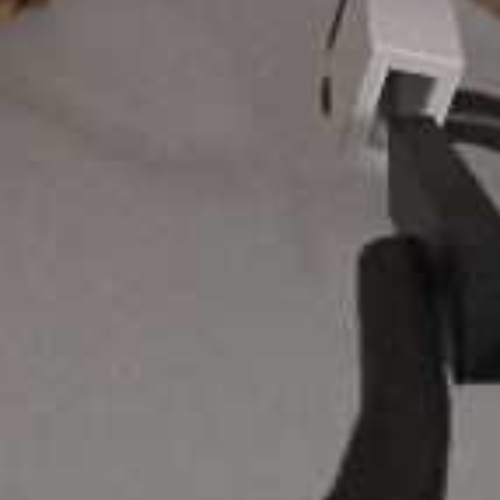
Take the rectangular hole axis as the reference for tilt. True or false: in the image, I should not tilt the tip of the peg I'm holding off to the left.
True
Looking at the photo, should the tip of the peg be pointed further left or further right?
It should be pointed further right.
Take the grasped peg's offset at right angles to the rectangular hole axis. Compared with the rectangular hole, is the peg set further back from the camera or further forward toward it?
Further back
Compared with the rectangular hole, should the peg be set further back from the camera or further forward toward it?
Further forward
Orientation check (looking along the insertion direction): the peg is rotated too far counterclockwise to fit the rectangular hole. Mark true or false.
True
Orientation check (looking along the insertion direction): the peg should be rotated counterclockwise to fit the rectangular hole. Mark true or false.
False
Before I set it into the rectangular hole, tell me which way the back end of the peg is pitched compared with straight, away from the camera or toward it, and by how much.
Toward the camera by 22°
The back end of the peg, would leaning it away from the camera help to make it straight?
Yes
